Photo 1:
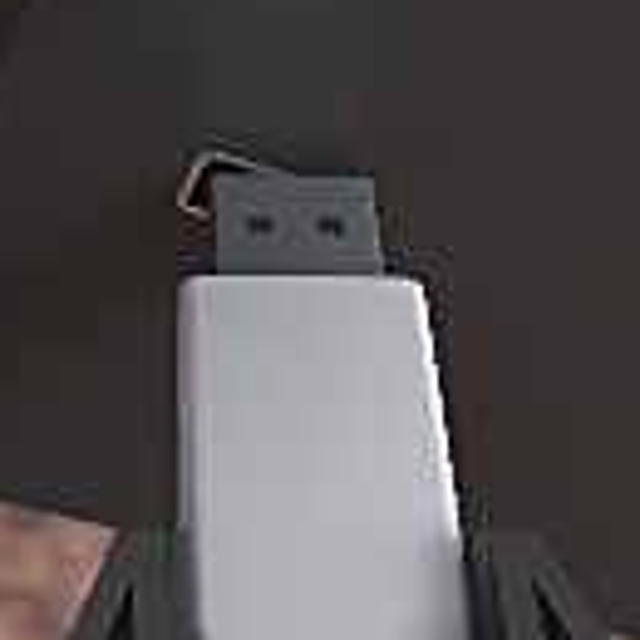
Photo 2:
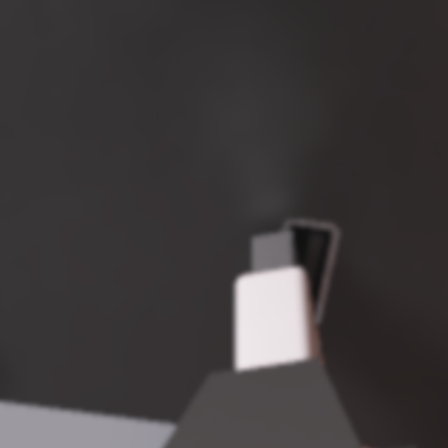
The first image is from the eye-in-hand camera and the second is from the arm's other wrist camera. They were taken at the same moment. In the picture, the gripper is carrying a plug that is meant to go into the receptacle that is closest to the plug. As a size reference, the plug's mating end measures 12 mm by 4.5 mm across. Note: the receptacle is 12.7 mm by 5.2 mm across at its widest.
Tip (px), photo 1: (288, 196)
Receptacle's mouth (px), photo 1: (271, 202)
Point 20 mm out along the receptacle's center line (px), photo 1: (287, 397)
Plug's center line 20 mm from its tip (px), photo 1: (305, 394)
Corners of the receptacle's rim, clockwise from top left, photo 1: (208, 156), (360, 200), (331, 246), (182, 203)
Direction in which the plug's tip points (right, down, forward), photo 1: [0.01, -0.65, 0.76]
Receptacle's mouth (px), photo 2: (302, 274)
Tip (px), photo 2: (280, 278)
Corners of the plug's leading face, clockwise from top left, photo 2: (251, 236), (291, 229), (308, 319), (270, 325)
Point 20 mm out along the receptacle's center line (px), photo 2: (309, 374)
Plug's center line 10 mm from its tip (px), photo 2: (283, 326)
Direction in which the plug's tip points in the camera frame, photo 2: [0.02, -0.52, 0.86]
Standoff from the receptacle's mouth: 2 mm
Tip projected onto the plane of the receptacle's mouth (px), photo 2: (280, 270)
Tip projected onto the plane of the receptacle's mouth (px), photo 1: (286, 179)
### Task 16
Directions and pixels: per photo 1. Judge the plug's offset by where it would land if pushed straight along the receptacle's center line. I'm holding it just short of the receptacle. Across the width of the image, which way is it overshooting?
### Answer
To the right.
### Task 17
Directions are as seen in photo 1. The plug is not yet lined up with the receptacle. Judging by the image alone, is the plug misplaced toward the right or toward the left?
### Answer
Toward the right
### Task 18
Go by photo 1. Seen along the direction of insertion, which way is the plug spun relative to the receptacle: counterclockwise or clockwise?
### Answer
It's spun counterclockwise.
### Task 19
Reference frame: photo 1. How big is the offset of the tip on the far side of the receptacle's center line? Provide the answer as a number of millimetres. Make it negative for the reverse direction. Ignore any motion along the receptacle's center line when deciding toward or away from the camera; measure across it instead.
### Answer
-2
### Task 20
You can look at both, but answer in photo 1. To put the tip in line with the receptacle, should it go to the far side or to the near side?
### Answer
Far side
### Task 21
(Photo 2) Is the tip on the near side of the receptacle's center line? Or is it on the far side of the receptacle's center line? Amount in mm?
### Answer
Near side, 1 mm
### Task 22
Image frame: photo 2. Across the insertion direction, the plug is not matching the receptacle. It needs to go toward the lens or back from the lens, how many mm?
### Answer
Back from the lens, 1 mm.
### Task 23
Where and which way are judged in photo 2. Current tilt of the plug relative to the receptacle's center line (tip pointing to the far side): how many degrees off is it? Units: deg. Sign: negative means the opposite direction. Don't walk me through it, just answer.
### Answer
0
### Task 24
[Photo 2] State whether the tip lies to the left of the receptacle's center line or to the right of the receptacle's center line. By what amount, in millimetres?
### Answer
Left, 2 mm
